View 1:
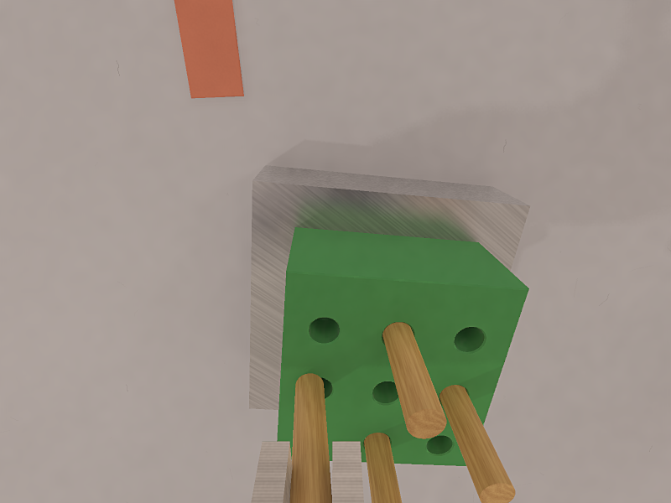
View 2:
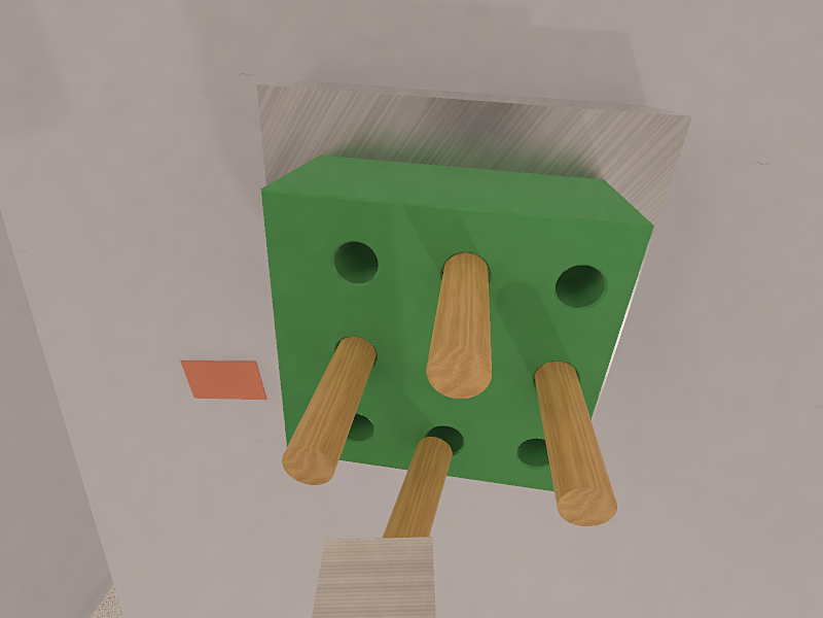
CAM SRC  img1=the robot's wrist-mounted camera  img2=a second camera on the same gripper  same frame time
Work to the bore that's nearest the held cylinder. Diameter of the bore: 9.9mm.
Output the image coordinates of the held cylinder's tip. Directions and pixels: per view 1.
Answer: x=309, y=385
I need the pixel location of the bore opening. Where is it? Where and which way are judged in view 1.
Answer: x=318, y=389
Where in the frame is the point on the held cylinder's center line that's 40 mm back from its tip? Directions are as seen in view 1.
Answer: x=310, y=487
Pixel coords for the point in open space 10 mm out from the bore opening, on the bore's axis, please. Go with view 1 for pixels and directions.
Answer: x=317, y=412
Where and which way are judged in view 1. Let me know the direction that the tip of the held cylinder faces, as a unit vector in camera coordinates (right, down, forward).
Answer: [-0.07, -0.24, 0.97]
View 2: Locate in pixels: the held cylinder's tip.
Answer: x=434, y=450
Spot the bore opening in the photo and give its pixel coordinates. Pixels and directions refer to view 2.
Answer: x=444, y=441
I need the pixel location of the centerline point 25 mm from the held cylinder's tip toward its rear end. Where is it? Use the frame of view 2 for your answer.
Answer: x=408, y=530
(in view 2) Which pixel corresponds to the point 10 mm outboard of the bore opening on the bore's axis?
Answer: x=441, y=470
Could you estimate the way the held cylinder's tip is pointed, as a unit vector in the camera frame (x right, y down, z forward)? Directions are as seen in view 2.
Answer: [0.27, -0.42, 0.86]
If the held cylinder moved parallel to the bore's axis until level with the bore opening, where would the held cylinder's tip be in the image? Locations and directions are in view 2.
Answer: x=434, y=448
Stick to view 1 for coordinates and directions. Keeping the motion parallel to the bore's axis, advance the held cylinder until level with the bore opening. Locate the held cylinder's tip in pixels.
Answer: x=309, y=384
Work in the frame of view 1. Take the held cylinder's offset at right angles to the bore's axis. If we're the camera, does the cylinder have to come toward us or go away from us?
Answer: away from us
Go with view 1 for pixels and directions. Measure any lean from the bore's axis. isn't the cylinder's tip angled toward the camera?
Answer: no
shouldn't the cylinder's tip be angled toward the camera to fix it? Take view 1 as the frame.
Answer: yes
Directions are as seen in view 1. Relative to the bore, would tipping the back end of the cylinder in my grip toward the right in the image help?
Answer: No
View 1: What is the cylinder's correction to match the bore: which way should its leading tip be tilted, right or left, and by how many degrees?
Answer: Right, 2 degrees
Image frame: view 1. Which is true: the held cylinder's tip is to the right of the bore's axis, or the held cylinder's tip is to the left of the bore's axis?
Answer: left
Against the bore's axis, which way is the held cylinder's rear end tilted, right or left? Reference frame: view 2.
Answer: left
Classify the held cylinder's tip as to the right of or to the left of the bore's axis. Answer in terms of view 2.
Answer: left
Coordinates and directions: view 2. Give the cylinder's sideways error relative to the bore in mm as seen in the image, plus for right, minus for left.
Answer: -2.4 mm
